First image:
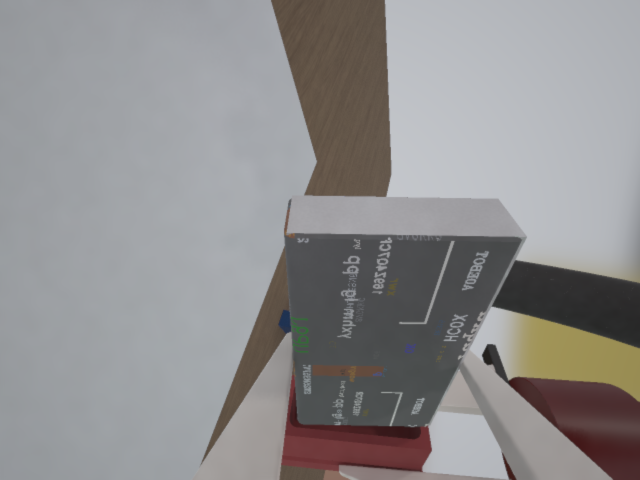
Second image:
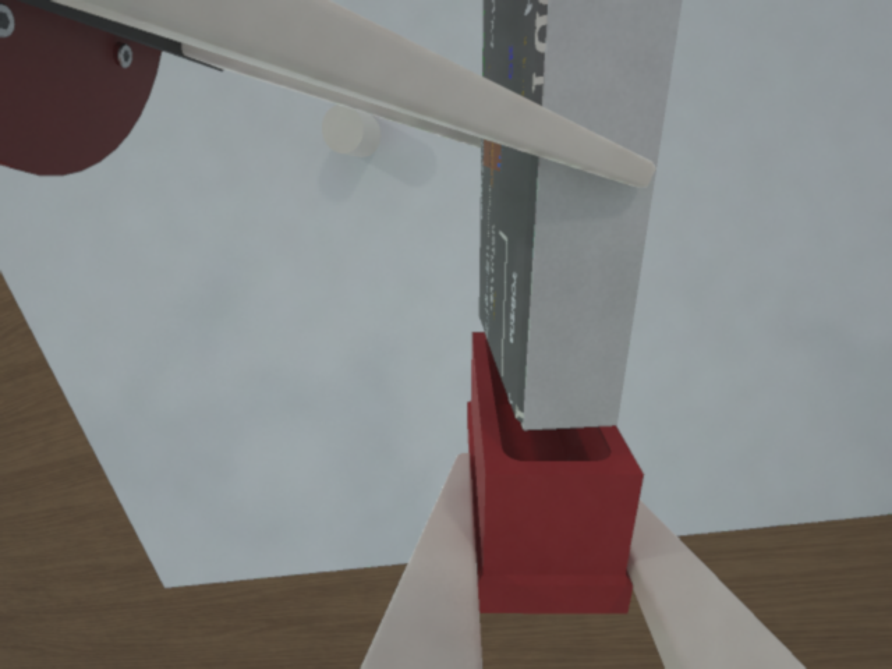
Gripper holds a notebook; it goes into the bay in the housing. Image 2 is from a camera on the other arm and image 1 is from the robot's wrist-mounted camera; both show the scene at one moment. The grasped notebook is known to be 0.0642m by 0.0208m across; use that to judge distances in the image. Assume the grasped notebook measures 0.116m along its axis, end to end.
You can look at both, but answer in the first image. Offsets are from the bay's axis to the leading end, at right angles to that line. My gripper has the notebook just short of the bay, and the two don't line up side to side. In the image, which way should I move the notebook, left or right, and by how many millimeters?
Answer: Left, 3.3 mm

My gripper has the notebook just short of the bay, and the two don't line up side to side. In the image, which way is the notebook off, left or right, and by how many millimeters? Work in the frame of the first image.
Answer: Right, 3.3 mm

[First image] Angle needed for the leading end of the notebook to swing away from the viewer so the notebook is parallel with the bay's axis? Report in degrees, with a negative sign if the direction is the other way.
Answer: 0

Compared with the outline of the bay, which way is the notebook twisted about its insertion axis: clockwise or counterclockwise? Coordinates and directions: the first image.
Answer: It's twisted counterclockwise.

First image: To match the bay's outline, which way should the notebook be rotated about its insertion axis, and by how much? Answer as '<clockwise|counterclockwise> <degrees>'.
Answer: clockwise 4

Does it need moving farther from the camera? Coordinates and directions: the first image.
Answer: Yes.

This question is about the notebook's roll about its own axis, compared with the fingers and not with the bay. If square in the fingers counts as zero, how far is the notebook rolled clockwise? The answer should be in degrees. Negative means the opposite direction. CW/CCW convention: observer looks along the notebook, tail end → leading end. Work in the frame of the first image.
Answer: 0
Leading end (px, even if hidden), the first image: (362, 404)
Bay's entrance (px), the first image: (354, 409)
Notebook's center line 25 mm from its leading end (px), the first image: (366, 379)
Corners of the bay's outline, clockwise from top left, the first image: (295, 382), (415, 393), (422, 440), (288, 426)
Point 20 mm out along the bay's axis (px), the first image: (357, 390)
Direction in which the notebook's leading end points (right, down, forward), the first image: [-0.01, 0.78, 0.63]
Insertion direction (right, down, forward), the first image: [-0.01, 0.78, 0.63]
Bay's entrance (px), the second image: (534, 383)
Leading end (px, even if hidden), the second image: (532, 357)
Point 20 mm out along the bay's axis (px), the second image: (539, 315)
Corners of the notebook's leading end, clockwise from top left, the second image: (480, 315), (538, 313), (616, 423), (523, 428)
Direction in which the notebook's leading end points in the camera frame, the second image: [0.01, 0.92, 0.39]
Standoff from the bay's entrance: 9.6 mm
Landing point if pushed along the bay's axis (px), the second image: (530, 389)
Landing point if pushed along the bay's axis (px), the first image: (360, 412)

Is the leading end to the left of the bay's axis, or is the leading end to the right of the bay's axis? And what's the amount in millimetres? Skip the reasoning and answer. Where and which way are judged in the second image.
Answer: 0.9 mm left

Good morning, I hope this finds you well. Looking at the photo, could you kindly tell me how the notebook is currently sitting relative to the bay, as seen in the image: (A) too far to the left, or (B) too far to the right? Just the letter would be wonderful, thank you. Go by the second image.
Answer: A

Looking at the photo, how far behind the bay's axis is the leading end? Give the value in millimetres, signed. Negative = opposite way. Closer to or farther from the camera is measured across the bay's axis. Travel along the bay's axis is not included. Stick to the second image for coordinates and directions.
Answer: -3.3

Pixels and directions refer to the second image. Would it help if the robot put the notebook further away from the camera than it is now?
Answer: Yes
